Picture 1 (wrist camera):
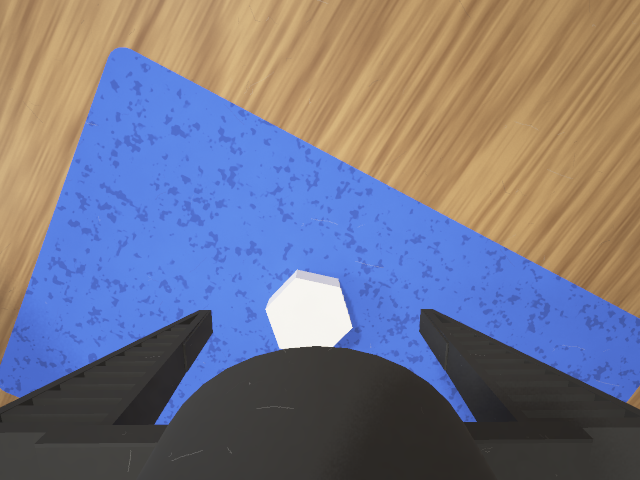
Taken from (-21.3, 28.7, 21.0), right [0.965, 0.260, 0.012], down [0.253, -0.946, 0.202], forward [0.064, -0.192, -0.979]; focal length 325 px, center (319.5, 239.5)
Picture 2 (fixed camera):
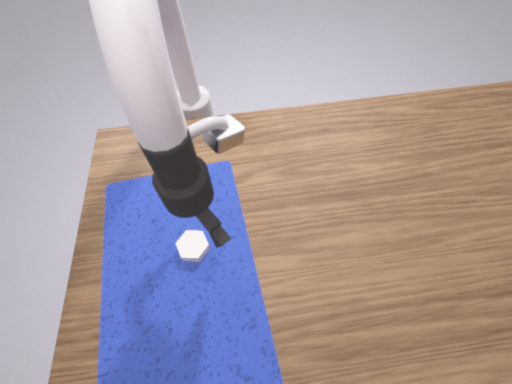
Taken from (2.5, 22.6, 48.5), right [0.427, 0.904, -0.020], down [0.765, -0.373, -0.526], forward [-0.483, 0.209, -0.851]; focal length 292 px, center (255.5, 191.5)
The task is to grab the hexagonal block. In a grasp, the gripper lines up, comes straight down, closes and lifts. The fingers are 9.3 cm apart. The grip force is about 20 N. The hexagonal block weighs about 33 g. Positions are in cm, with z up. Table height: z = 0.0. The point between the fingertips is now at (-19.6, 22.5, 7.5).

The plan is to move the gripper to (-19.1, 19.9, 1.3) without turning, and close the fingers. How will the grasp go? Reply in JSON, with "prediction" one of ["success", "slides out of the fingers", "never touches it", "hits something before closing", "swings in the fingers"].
{"prediction": "success"}

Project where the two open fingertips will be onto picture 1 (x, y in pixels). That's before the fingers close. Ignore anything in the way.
(241, 315) and (384, 315)
